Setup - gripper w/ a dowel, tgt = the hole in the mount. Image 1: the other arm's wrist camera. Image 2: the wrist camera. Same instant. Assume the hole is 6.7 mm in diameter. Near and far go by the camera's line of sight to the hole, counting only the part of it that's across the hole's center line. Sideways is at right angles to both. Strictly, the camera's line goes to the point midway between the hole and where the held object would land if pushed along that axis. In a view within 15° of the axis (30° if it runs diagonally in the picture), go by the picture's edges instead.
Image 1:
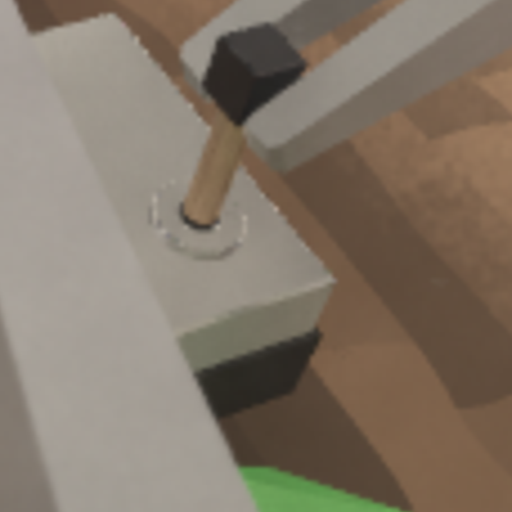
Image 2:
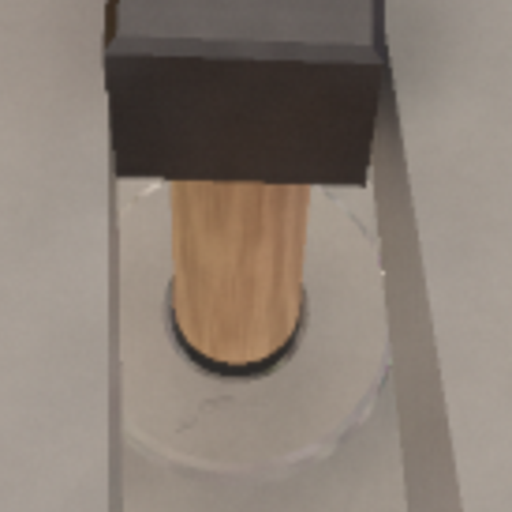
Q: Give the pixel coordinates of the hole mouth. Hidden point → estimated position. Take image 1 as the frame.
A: x=199, y=214
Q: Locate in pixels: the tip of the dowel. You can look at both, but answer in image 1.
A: x=201, y=209
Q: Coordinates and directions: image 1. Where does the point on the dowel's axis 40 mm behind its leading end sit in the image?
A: x=260, y=55
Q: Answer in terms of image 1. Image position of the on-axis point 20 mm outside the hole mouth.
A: x=227, y=142
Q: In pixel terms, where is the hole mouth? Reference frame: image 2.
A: x=235, y=310
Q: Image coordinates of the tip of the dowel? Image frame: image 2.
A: x=237, y=301
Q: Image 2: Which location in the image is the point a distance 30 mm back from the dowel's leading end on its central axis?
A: x=244, y=59
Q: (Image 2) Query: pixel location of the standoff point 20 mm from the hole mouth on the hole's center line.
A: x=240, y=164
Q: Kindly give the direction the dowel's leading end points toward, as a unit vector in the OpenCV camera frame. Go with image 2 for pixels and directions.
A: [0.00, 0.48, 0.88]
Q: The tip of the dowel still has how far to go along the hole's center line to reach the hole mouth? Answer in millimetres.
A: 1 mm
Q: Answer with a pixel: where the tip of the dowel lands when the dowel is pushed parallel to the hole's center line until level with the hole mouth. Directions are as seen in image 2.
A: x=236, y=310
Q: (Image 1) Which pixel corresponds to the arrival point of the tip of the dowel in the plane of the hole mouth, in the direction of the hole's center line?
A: x=199, y=214
